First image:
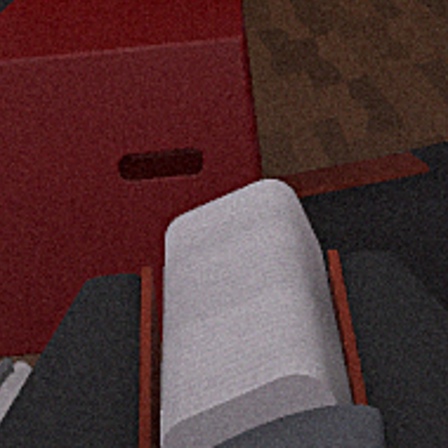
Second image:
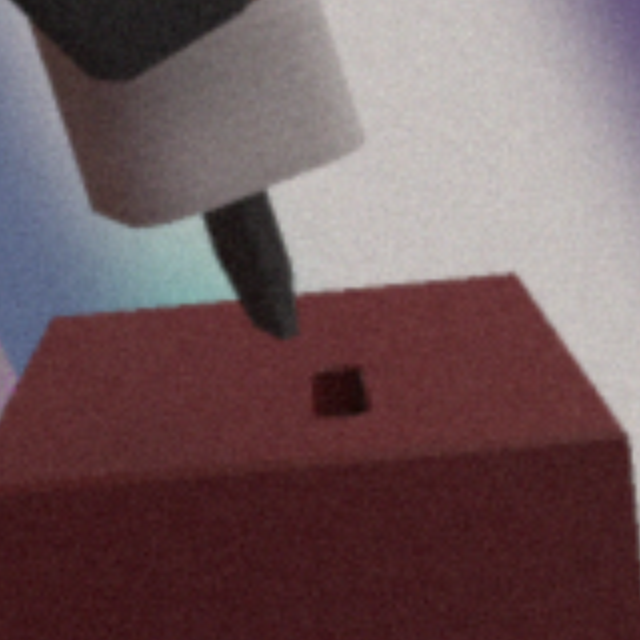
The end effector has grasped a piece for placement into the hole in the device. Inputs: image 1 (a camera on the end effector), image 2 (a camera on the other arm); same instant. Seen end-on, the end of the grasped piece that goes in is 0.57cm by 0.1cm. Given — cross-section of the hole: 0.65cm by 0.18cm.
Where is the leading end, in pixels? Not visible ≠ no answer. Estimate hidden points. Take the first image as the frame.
x=239, y=203

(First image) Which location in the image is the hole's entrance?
x=160, y=165

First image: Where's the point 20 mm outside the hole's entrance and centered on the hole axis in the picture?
x=138, y=287

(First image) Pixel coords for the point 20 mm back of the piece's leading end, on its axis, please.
x=260, y=433

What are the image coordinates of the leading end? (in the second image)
x=275, y=329

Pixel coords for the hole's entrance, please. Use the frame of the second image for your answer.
x=338, y=389

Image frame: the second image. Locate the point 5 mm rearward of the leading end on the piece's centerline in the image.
x=224, y=179

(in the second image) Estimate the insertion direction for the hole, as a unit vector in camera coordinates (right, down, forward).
[0.10, 0.99, 0.00]

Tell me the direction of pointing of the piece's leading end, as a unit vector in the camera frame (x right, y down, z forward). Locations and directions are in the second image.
[0.32, 0.95, 0.01]

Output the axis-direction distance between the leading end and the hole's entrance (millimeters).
3.7 mm

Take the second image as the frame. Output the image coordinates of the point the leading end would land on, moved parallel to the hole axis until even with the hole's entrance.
x=287, y=444

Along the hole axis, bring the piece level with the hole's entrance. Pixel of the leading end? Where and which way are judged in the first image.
x=238, y=184

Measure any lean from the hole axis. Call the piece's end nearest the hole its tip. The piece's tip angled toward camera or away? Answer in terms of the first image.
toward

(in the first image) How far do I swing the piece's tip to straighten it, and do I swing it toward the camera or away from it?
12°, away from the camera

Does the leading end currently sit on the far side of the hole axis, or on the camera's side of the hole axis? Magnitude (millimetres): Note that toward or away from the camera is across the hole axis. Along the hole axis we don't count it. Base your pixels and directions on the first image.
Far side, 0.7 mm

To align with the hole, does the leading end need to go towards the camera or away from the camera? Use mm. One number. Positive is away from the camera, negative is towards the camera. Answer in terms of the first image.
-0.7

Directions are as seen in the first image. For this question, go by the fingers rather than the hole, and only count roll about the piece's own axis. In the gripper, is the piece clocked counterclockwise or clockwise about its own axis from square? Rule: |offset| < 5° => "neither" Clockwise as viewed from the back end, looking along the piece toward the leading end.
Counterclockwise

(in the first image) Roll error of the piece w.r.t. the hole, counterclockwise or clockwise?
Counterclockwise

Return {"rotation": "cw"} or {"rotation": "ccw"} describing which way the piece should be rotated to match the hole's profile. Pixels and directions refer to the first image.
{"rotation": "cw"}

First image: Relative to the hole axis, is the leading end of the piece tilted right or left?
Left

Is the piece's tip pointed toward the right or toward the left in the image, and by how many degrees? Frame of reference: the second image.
Toward the right, 13°
